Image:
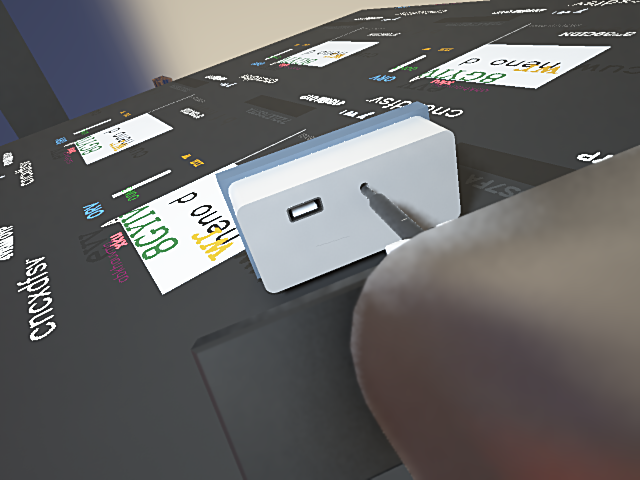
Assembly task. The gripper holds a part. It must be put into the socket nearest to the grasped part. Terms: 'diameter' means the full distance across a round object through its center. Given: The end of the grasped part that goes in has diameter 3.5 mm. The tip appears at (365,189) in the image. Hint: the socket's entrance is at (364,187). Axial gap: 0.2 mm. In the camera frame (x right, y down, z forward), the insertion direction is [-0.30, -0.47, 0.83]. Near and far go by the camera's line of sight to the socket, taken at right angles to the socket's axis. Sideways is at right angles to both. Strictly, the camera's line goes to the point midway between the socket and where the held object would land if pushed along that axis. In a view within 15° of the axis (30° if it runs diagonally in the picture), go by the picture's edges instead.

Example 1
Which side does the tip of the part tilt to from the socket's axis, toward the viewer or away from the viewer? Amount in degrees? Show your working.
Tip at (365,189)
30 mm back along its center line: (399,222)
If it were straight, that would be at (399,223)
The difference has a component of 1.0 px toward the viewer
At about 2.37 px/mm, that's 1.0 / 2.37 = 0.4 mm
Its tail end leans asin(0.4 / 30) = 1° that way, so its tip points away from the viewer
Answer: 1 deg away
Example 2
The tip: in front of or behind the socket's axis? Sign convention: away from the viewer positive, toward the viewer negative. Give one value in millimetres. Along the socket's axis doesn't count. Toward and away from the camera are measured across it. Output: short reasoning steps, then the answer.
Tip at (365,189), socket at (364,187)
Gap along the axis ≈ 0.2 mm
Pushed straight in, it lands at (364,189)
Its miss has a component of 1.9 px away from the viewer
Scale that way ≈ 2.18 px/mm
Offset = 1.9 / 2.18 = 0.9 mm
Answer: 0.9
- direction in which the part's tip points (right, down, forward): [-0.29, -0.45, 0.84]
